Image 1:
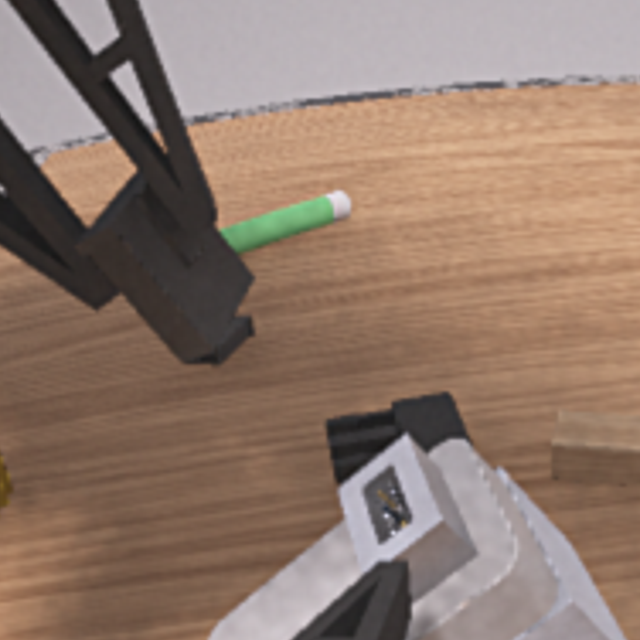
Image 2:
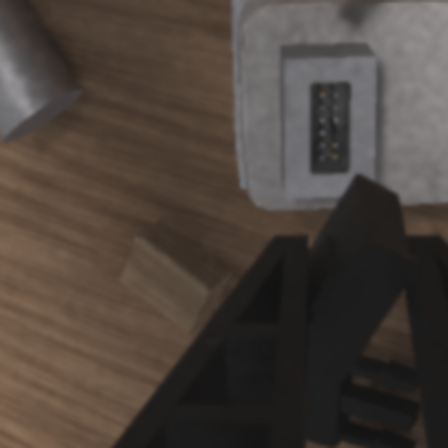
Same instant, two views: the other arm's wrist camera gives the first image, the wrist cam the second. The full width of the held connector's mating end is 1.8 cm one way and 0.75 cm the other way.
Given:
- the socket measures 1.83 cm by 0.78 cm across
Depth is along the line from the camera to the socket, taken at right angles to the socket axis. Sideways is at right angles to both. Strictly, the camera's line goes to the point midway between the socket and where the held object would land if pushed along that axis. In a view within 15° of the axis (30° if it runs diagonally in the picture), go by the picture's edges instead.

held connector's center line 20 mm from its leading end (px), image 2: (351, 294)

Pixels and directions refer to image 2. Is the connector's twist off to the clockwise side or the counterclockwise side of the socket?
clockwise
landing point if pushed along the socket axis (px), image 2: (314, 133)
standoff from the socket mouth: 46.0 mm
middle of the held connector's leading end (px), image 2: (347, 232)

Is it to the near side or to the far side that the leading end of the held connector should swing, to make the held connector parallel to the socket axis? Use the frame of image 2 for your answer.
near side

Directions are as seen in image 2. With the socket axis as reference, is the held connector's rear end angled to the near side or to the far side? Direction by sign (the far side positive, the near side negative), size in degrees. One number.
-3

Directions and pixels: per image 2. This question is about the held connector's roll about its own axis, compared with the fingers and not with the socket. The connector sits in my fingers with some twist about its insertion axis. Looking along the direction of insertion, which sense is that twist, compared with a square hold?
Clockwise

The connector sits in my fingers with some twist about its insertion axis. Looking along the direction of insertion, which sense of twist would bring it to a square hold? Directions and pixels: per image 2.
Counterclockwise
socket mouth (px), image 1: (386, 503)
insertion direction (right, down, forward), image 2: [-0.11, -0.40, 0.91]

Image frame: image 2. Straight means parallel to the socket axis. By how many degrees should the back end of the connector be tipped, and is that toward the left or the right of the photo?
6°, toward the right.

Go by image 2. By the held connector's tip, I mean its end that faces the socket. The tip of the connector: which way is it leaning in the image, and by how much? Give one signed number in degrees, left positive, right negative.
-6°
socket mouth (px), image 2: (330, 128)
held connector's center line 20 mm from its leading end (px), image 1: (141, 222)
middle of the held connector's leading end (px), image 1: (219, 320)
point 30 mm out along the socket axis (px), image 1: (273, 398)
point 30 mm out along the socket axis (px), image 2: (352, 187)
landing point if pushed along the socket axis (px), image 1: (398, 490)

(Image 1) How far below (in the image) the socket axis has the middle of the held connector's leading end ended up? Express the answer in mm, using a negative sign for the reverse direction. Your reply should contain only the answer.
-3.1

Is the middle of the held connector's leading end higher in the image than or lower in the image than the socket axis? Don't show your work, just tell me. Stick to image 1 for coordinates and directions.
higher
